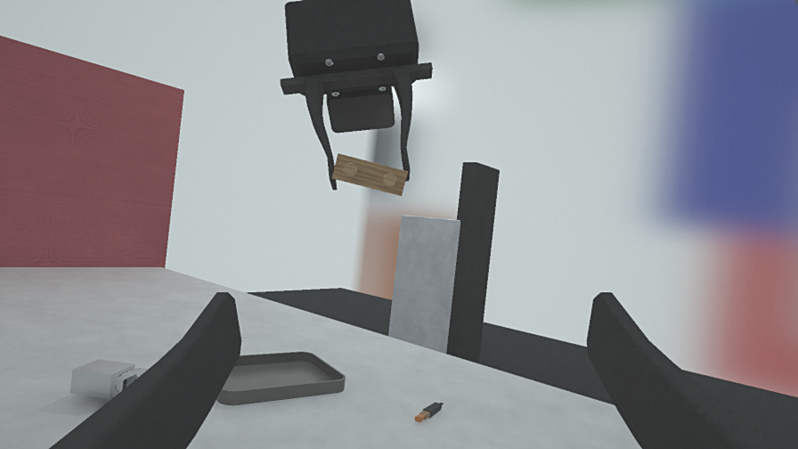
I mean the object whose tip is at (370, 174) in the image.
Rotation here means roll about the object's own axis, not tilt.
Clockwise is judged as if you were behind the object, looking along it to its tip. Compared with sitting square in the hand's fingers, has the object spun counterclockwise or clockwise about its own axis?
Counterclockwise
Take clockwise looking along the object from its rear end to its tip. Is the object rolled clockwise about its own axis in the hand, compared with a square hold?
No
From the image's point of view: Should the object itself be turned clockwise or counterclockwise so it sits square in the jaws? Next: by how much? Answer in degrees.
Counterclockwise, 21°
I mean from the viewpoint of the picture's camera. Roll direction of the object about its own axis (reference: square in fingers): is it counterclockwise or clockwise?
Clockwise
